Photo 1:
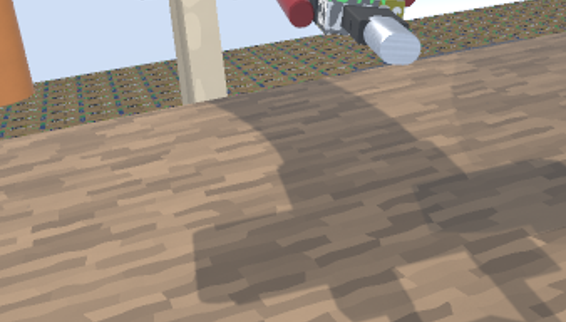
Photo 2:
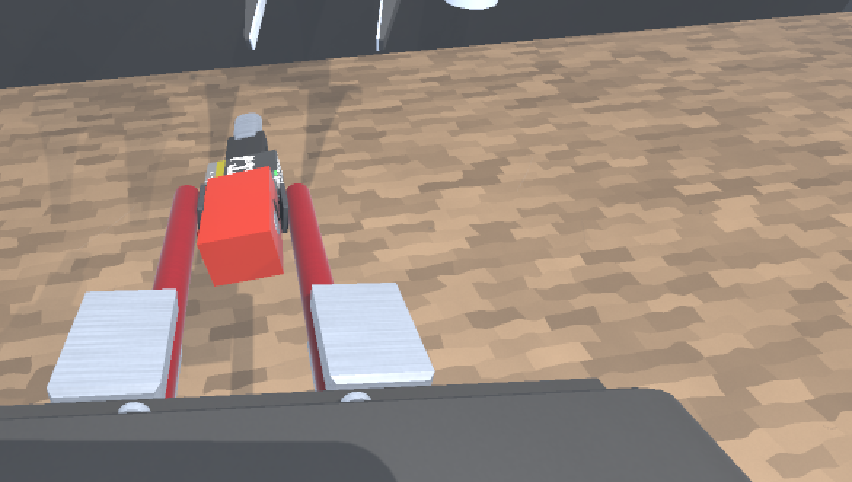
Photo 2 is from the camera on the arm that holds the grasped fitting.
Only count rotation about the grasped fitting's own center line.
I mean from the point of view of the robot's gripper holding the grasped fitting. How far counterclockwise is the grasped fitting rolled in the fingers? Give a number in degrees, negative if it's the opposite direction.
15
